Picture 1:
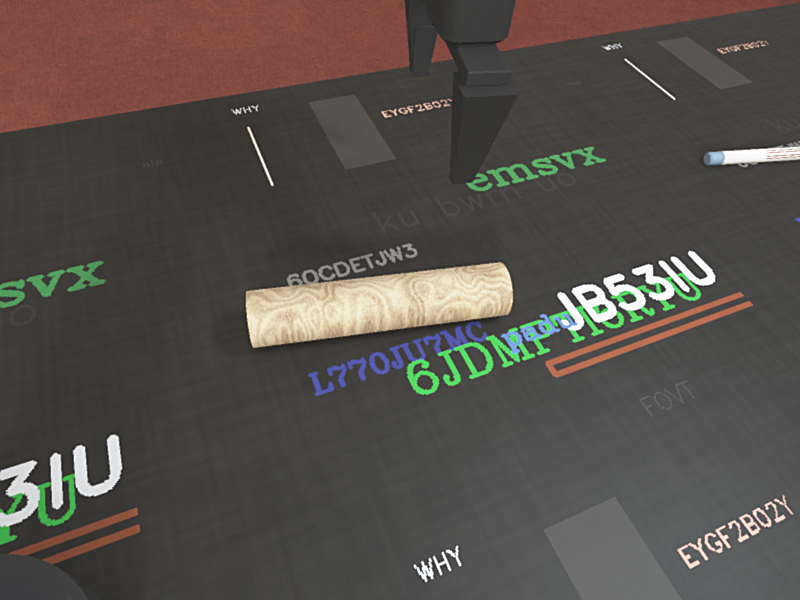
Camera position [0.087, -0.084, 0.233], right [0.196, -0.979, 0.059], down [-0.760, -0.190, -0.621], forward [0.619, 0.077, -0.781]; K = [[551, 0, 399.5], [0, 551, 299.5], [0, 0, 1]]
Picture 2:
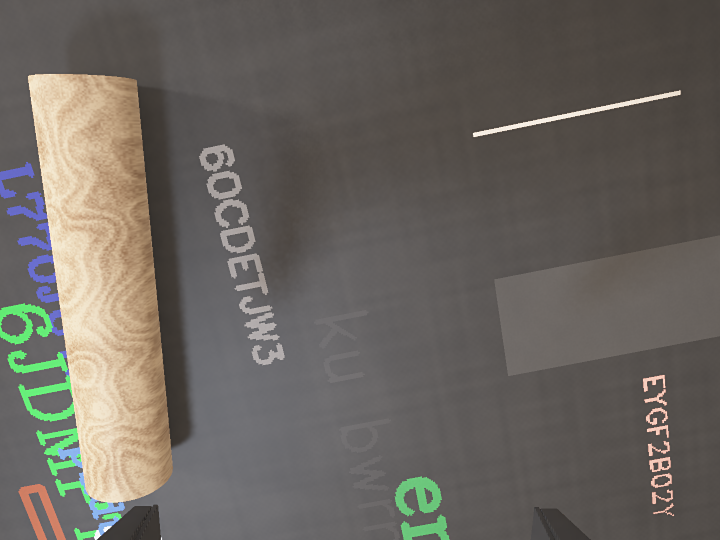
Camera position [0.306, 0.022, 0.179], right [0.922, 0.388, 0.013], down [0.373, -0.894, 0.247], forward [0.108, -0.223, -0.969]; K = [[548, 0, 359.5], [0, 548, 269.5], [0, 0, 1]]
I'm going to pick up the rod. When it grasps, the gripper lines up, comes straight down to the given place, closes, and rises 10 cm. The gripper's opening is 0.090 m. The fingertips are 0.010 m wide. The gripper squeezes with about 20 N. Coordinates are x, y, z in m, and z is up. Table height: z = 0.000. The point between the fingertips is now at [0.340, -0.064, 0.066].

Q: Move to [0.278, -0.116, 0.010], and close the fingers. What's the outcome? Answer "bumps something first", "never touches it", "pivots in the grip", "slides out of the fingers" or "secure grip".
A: secure grip
